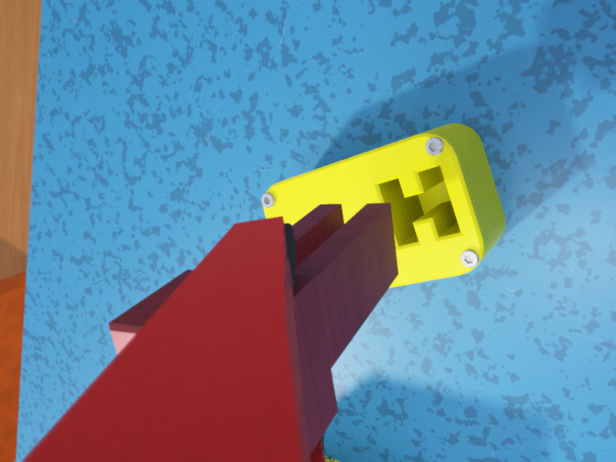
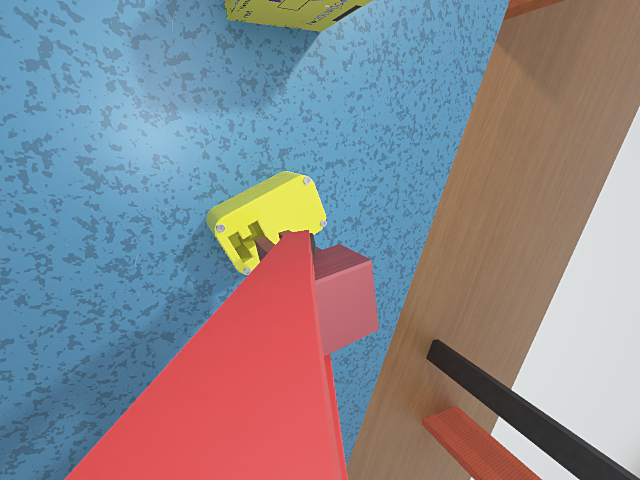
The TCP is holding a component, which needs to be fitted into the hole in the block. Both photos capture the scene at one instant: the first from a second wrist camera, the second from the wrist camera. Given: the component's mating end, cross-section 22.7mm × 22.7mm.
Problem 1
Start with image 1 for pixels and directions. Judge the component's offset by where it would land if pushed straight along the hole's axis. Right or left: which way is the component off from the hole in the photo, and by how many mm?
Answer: Left, 6.9 mm
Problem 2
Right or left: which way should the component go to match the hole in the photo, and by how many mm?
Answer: Right, 6.9 mm
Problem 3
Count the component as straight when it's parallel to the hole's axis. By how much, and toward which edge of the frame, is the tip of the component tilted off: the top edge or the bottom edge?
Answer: 5° toward the top edge
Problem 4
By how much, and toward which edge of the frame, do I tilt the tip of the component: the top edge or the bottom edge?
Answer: 5° toward the bottom edge
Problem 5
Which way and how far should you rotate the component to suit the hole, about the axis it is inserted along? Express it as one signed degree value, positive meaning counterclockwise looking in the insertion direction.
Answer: +15°
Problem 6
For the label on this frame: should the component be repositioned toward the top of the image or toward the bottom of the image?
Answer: Top
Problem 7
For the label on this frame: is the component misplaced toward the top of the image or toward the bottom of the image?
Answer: Bottom
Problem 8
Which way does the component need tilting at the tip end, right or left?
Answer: Right
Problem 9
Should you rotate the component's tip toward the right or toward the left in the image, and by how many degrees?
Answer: Toward the right, 5°
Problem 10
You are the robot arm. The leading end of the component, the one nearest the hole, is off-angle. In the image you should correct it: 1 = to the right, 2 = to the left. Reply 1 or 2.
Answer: 1
